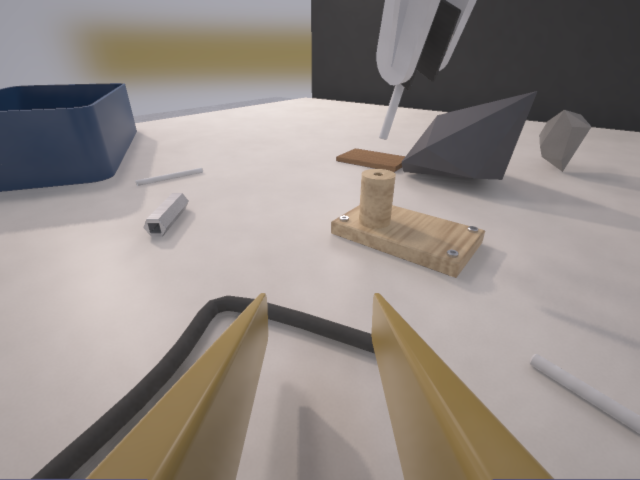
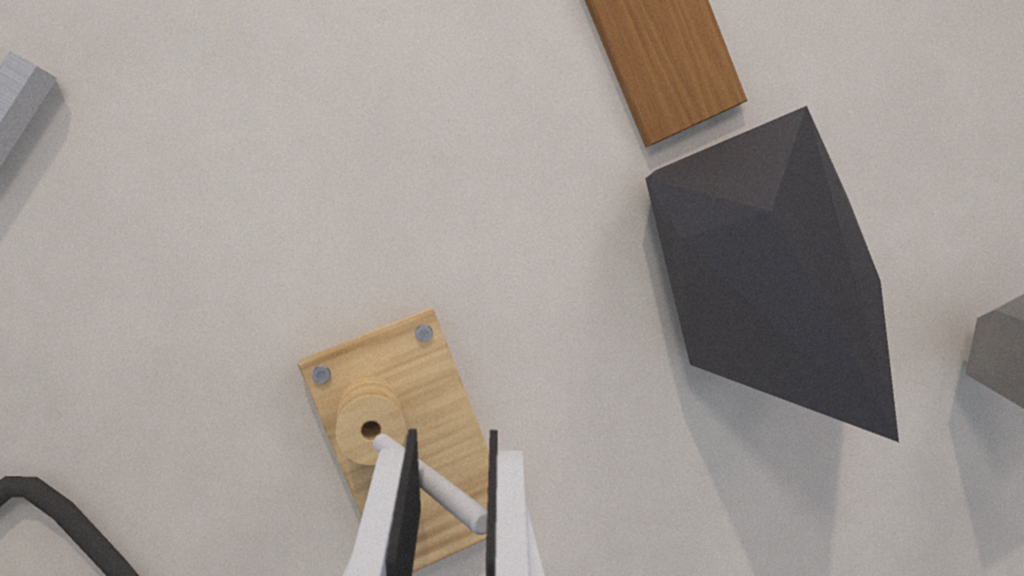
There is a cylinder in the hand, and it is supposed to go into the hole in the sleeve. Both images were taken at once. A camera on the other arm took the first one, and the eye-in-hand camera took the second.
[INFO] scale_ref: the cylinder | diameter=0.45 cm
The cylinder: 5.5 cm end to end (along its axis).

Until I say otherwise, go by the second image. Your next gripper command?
Swing the cylinder's tail end 17° left, pivoting on its leading end. Move the cylinder 2.1 mm left and 1.6 mm down in the image. Then guide it straight in.
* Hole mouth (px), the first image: [378, 174]
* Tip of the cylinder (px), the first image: [382, 139]
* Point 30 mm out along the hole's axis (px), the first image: [383, 116]
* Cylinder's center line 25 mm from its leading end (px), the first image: [399, 89]
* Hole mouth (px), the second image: [371, 430]
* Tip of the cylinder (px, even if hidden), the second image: [381, 442]
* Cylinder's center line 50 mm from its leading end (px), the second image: [471, 513]
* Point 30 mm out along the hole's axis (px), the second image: [373, 464]
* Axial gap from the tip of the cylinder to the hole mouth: 18.0 mm
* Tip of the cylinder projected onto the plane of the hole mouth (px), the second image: [379, 424]
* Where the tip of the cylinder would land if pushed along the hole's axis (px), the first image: [379, 172]
